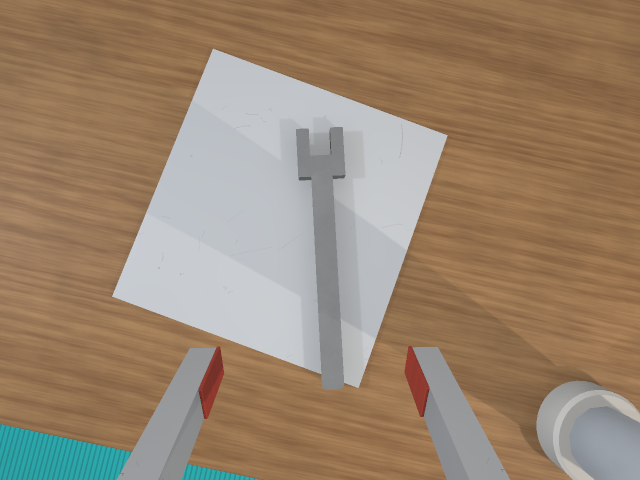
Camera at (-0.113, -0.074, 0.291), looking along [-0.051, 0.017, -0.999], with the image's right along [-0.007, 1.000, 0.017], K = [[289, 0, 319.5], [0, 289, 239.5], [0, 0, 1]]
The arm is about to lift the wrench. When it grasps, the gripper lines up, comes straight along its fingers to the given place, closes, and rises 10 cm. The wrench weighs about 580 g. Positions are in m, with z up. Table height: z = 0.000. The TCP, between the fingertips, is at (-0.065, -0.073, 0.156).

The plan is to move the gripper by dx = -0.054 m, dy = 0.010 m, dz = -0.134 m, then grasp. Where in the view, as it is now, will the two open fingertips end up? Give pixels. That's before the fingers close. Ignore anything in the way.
(281, 248) and (371, 248)

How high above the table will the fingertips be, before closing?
0.022 m

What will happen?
The fingers miss it, and close on air.
